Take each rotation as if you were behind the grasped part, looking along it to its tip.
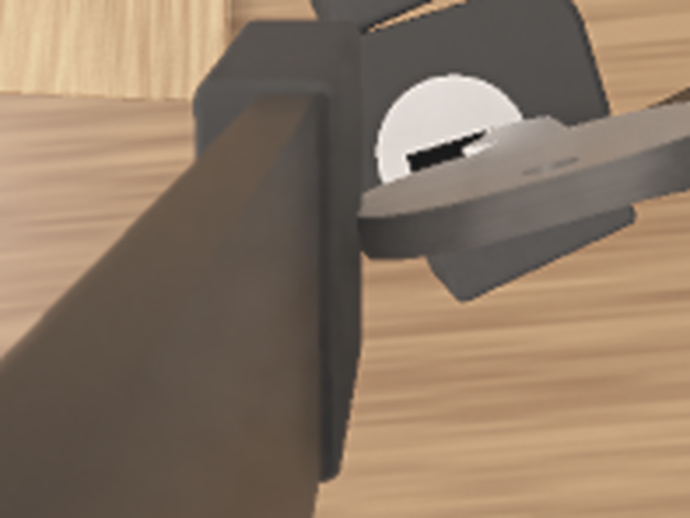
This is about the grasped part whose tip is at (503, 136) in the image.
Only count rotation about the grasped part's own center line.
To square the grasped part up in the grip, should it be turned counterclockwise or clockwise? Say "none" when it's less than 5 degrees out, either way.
Clockwise
